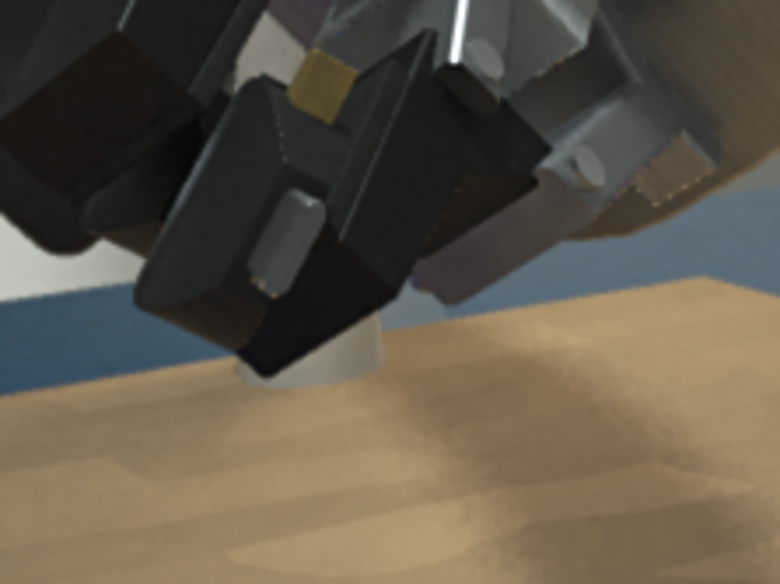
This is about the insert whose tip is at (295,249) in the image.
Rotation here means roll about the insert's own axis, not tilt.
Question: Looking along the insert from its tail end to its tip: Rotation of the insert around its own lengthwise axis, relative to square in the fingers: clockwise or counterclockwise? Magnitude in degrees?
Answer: 16 deg clockwise

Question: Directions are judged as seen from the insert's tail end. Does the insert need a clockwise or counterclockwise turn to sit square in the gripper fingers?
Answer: counterclockwise
